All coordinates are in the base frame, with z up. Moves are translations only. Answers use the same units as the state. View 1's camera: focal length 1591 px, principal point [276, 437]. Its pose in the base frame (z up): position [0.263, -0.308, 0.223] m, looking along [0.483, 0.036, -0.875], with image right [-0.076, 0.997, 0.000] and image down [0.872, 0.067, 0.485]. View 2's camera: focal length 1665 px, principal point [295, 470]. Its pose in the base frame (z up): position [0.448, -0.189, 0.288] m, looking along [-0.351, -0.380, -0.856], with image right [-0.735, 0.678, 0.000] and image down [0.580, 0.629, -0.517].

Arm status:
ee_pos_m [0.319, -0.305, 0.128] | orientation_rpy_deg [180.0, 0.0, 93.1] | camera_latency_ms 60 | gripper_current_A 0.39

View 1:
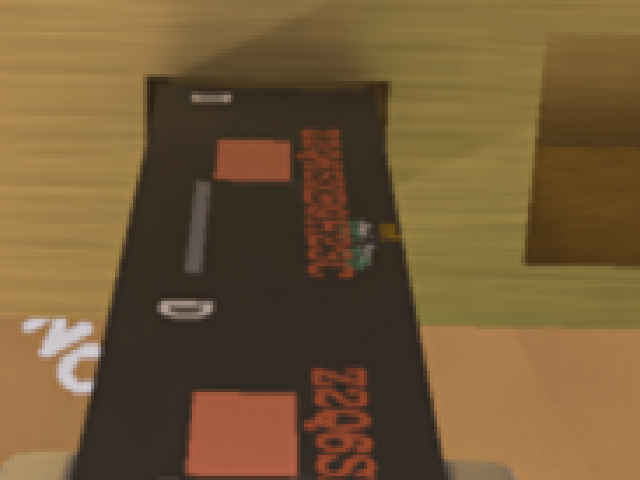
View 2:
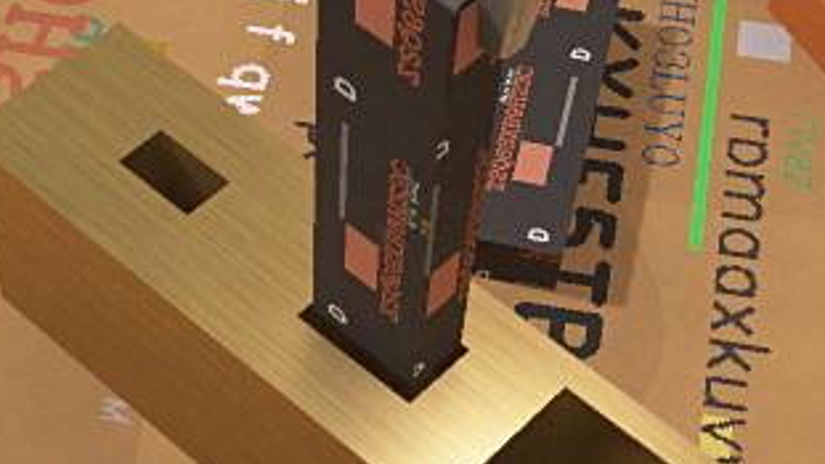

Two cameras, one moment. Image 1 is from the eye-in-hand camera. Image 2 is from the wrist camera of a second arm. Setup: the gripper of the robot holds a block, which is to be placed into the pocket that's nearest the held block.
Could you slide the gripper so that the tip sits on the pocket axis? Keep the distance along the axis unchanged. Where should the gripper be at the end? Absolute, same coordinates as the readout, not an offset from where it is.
[0.320, -0.305, 0.128]
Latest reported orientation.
[180.0, 0.0, 93.1]
